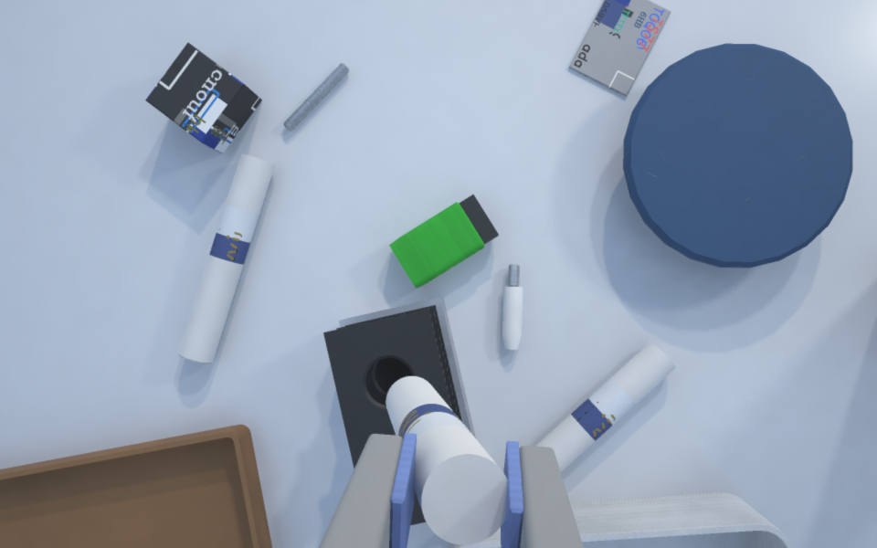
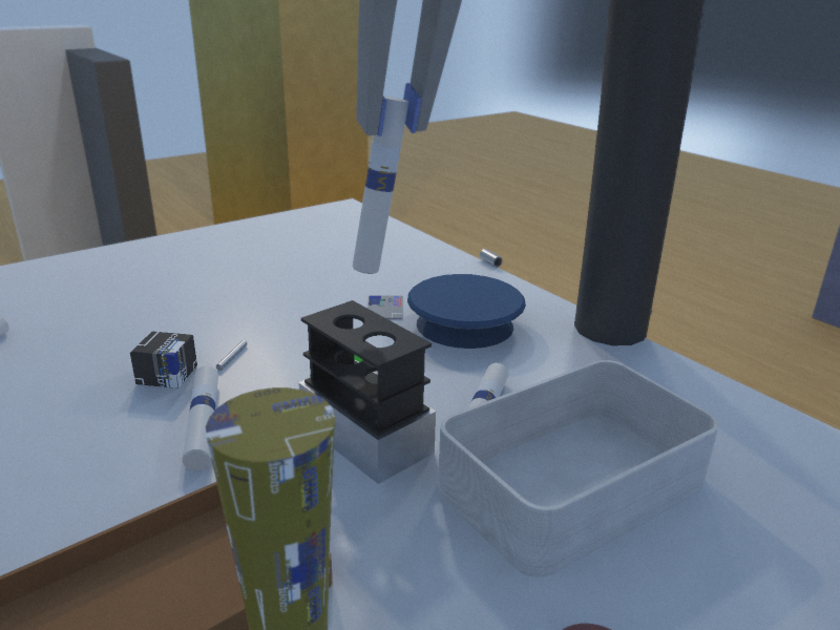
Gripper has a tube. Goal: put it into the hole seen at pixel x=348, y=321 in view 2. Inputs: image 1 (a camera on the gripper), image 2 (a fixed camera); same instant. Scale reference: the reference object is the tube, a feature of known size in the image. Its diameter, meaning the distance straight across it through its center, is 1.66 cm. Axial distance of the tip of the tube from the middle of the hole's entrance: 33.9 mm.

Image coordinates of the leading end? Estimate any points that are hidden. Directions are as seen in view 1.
(411, 401)

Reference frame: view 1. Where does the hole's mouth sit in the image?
(389, 382)

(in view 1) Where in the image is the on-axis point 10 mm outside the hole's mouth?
(385, 386)

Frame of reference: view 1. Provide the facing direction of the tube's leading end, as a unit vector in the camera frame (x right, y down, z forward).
[-0.14, 0.00, 0.99]

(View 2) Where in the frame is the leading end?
(365, 269)

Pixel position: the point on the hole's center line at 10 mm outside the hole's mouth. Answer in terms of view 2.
(348, 307)

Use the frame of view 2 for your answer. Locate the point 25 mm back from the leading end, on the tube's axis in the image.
(372, 230)

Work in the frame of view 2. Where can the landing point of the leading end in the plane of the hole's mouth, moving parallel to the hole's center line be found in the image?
(366, 318)

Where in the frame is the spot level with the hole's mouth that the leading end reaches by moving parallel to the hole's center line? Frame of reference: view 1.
(419, 386)

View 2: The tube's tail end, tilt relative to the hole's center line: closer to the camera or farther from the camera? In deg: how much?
3.8° farther

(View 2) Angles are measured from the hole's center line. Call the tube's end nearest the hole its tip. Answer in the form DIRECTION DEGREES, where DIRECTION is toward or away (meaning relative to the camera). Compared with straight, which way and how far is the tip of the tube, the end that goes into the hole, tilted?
toward 3.8

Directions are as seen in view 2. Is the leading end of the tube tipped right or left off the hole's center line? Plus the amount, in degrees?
10.0° left

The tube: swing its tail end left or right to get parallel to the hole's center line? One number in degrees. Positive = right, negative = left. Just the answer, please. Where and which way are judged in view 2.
-10.0

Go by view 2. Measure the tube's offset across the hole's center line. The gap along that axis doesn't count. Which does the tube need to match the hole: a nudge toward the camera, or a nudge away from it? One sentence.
It needs a nudge toward the camera.

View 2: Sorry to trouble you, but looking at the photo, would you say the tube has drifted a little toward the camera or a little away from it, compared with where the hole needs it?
away
